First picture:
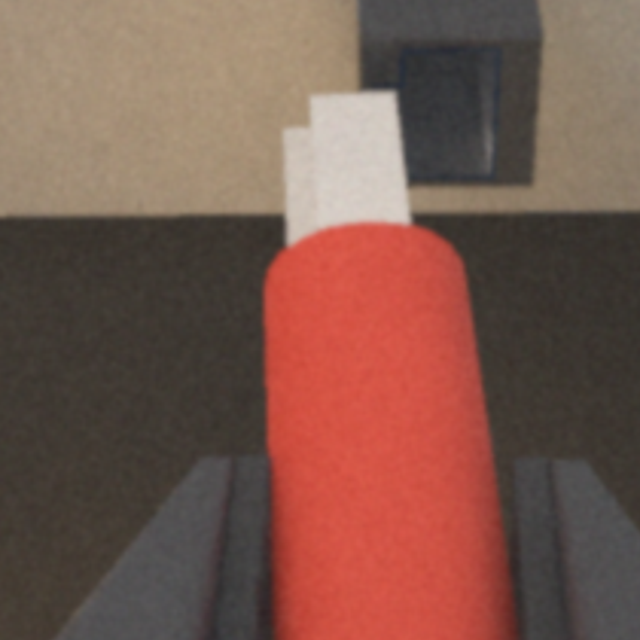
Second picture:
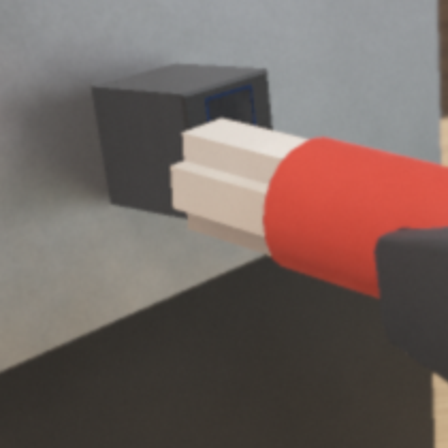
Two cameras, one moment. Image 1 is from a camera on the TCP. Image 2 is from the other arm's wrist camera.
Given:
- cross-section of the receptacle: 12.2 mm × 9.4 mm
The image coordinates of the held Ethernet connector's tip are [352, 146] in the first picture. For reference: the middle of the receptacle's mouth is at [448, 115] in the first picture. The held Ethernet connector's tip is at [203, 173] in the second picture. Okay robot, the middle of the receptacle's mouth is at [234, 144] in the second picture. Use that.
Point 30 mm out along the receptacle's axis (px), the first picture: [472, 373]
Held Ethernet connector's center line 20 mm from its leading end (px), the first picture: [369, 336]
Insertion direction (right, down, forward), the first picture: [-0.01, -0.56, 0.83]
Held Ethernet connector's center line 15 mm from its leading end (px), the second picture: [302, 202]
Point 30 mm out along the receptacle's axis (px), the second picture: [434, 169]
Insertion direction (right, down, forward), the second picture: [-0.71, -0.25, 0.66]
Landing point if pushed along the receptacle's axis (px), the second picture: [189, 171]
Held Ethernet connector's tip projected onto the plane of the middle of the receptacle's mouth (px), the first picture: [352, 129]
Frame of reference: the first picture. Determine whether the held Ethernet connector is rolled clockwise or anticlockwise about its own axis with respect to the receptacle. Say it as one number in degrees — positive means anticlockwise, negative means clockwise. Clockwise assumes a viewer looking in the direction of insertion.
0
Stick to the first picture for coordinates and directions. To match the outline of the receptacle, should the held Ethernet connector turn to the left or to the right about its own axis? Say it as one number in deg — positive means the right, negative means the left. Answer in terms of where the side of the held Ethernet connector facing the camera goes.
0
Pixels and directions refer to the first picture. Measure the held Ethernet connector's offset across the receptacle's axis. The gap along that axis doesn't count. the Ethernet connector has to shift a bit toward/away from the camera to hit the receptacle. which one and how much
toward, 0.9 mm
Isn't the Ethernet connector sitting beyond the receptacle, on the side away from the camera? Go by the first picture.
Yes
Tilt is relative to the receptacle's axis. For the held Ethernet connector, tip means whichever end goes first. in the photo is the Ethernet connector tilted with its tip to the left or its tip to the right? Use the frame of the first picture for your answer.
left
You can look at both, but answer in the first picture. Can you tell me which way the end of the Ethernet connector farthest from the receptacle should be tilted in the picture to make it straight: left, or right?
Left
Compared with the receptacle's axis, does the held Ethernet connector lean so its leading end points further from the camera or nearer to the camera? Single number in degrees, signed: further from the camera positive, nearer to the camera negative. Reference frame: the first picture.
-7
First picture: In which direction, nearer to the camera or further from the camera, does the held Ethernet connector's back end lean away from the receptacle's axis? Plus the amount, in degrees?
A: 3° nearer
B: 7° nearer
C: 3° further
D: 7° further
D
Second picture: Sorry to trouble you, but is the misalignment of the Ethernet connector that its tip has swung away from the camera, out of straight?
No
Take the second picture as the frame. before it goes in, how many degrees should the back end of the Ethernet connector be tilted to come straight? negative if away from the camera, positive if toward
+5°
